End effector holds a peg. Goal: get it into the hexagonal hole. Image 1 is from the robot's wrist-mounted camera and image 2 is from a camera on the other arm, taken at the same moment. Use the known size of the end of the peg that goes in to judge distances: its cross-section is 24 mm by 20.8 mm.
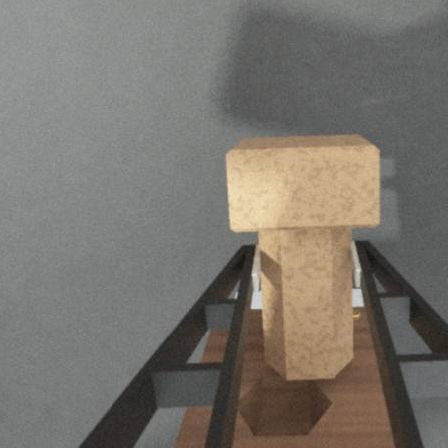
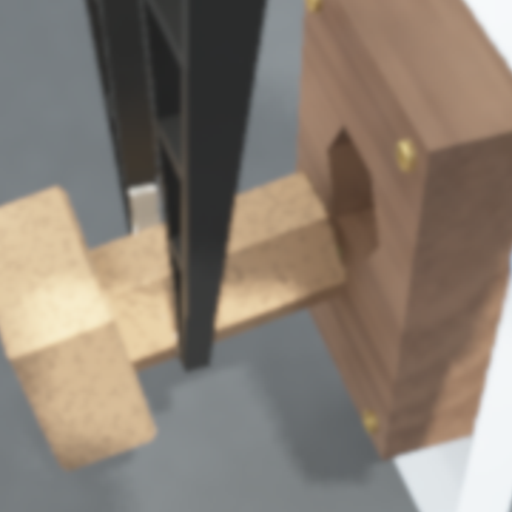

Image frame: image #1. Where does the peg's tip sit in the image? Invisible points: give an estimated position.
(309, 362)
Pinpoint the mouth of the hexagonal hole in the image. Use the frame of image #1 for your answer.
(283, 404)
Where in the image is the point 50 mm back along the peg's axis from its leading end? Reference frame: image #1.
(303, 178)
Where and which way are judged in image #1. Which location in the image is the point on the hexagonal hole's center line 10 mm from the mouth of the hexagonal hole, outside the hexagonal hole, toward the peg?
(281, 370)
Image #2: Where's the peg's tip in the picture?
(324, 233)
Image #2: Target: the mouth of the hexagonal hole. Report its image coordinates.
(352, 196)
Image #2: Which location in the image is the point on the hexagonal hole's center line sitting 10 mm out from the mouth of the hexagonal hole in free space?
(297, 210)
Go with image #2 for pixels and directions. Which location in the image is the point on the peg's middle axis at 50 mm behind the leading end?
(63, 331)
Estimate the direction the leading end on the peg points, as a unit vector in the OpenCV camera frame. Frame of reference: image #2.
[0.93, -0.36, 0.03]
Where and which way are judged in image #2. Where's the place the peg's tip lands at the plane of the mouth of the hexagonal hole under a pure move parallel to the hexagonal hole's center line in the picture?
(333, 231)
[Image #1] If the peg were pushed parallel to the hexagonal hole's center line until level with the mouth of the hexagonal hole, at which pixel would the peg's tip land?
(309, 367)
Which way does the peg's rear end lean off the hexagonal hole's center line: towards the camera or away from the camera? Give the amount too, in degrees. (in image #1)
Away, 9.2°
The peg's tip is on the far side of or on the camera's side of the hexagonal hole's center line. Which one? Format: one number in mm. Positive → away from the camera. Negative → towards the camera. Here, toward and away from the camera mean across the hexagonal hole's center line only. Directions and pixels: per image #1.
+13.9
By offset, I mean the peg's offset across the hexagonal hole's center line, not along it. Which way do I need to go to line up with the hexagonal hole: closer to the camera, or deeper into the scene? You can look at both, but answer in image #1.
Closer to the camera.
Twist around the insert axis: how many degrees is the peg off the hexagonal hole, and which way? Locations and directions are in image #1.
1.7°, counterclockwise
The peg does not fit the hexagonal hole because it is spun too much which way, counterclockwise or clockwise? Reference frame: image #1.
counterclockwise
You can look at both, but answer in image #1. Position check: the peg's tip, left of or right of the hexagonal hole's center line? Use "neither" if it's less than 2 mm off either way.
Right
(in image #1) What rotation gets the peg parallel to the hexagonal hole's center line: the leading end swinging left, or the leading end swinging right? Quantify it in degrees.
Right, 0.6°
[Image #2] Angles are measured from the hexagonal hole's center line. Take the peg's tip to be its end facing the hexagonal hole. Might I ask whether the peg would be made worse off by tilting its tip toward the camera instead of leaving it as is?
Yes
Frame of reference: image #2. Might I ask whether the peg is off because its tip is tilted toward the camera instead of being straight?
Yes
